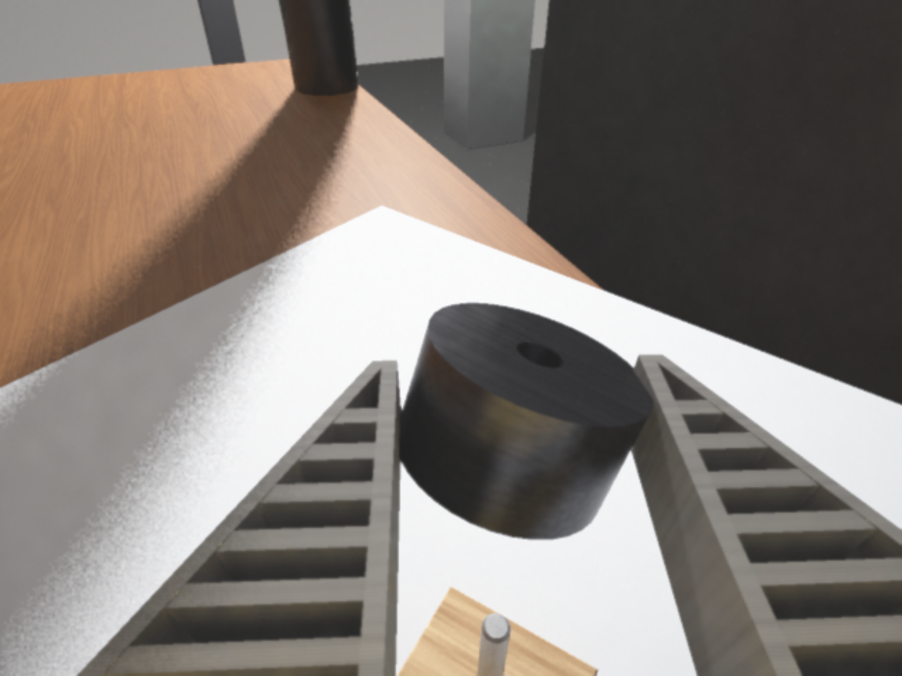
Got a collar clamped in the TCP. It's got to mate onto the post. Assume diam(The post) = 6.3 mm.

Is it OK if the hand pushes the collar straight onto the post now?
No. Tilt the collar's back end 14 degrees to the left and 15 degrees toward the viewer, pivoting on its bottom. Move the collar 2.9 mm to the right and 3.5 mm toward the viewer. Then slide it straight on.
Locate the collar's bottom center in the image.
(498, 458)
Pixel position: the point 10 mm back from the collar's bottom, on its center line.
(518, 408)
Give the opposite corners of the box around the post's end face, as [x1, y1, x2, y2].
[485, 615, 507, 638]
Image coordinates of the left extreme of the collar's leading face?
(398, 424)
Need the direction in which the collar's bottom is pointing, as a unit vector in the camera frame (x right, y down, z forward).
[-0.28, 0.87, 0.41]
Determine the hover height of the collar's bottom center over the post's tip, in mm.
50.8 mm
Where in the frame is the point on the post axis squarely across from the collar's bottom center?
(514, 478)
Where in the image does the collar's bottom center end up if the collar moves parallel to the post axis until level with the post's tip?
(484, 608)
